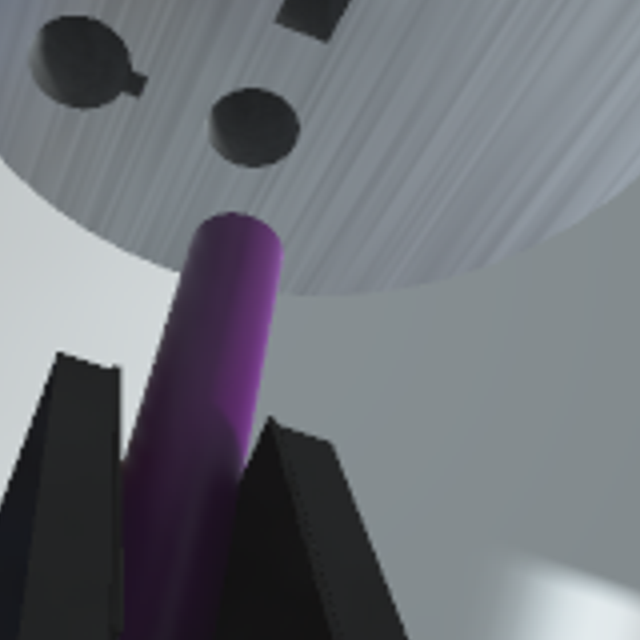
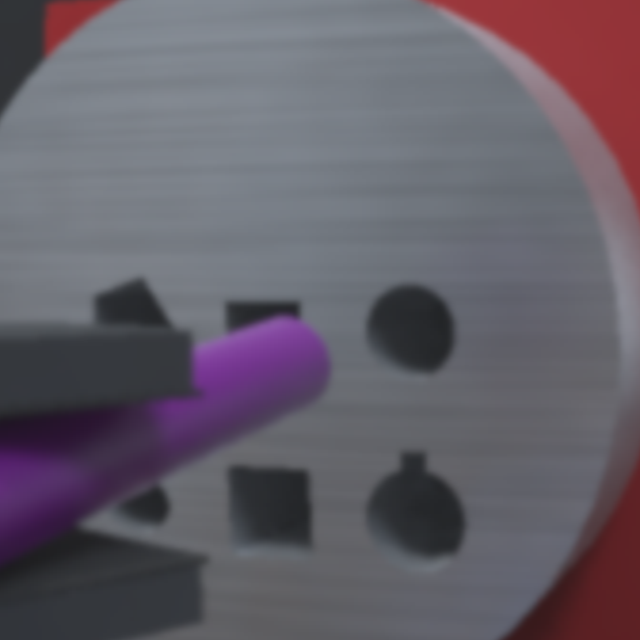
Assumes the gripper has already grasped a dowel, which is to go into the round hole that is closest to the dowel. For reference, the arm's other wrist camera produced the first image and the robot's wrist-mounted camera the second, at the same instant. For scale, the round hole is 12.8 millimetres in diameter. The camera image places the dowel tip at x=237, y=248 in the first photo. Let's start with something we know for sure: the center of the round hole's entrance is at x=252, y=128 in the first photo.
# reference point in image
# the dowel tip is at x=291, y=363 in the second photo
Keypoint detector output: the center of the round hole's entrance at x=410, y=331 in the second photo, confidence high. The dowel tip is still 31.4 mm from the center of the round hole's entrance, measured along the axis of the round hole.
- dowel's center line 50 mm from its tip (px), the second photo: x=33, y=473
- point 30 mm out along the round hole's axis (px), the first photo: x=237, y=264
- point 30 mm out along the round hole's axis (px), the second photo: x=322, y=351
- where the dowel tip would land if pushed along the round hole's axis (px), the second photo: x=387, y=341
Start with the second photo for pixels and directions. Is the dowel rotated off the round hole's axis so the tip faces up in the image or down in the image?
up
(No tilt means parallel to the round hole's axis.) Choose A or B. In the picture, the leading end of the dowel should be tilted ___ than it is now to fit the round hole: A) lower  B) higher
A
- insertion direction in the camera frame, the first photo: [0.15, -0.60, 0.78]
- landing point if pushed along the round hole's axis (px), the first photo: x=252, y=106
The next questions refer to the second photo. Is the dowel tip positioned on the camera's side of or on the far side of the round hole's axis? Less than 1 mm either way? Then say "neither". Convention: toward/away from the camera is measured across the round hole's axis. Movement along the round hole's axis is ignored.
far side
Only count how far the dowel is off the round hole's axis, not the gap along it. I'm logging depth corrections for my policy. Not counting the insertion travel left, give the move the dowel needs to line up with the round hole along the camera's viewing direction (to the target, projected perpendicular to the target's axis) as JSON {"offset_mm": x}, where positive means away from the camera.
{"offset_mm": -3.5}
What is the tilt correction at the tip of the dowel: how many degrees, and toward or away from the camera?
3° away from the camera
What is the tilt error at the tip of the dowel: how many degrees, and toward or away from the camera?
3° toward the camera
